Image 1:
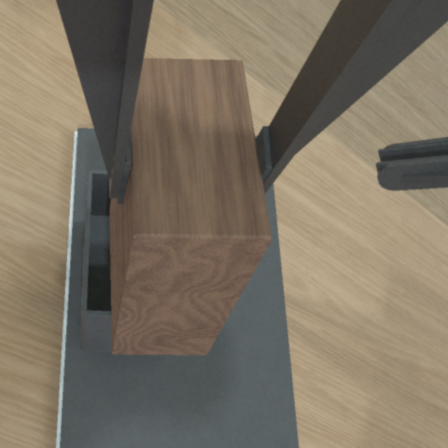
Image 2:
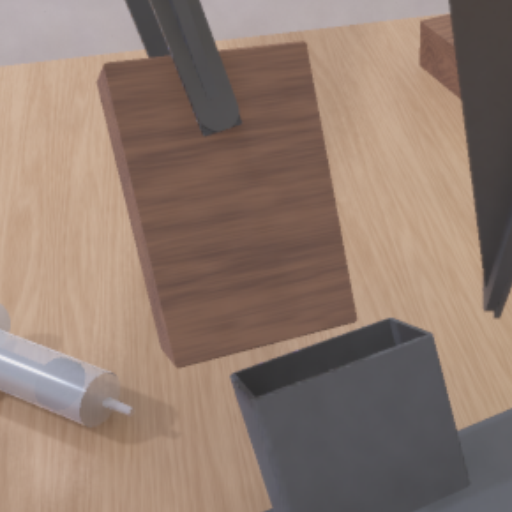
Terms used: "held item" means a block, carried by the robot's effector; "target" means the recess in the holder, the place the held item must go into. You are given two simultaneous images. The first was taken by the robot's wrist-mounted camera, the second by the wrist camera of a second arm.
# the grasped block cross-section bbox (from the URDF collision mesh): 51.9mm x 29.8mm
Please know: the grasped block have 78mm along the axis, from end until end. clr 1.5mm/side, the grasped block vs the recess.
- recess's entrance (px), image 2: (328, 354)
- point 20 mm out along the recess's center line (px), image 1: (139, 217)
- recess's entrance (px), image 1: (133, 240)
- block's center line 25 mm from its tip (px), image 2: (240, 252)
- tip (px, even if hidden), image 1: (155, 280)
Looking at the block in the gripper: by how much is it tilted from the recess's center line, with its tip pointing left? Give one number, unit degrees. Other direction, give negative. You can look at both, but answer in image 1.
-1.4
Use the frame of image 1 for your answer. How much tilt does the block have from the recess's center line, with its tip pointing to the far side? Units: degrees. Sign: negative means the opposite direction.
-4.9
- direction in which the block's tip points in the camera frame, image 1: [-0.03, 0.52, 0.85]
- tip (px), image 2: (258, 336)
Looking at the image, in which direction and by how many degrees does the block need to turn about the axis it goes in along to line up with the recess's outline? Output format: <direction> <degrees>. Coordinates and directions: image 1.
clockwise 2.1
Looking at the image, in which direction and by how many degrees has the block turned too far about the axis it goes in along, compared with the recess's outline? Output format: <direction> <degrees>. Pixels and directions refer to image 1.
counterclockwise 2.1
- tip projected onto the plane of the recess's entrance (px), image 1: (150, 293)
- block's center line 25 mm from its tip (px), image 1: (164, 245)
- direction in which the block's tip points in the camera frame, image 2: [0.16, 0.96, 0.22]
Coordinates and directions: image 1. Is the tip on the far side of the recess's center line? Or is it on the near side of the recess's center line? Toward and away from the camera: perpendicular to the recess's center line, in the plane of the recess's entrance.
near side
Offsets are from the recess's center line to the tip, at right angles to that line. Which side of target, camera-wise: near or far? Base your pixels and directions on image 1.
Near.
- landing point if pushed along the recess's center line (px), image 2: (271, 380)
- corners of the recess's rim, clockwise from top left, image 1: (92, 173), (176, 177), (179, 314), (86, 310)
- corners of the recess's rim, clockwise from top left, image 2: (234, 373), (388, 318), (427, 334), (255, 397)
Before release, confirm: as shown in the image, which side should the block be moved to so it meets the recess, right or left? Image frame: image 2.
Right
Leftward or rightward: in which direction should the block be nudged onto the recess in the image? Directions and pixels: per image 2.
Rightward
